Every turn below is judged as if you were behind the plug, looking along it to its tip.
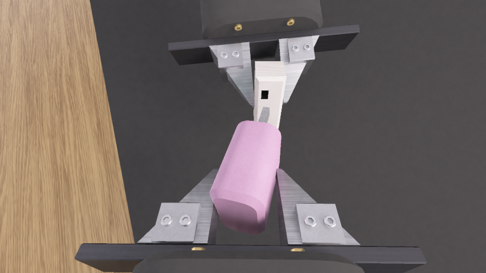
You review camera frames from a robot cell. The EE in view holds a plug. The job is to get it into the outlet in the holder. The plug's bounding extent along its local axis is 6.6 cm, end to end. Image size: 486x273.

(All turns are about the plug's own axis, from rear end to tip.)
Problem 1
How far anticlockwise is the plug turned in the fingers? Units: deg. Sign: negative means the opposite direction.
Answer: 4.2

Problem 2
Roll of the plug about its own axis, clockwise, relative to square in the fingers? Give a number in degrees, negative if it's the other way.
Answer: -4.2
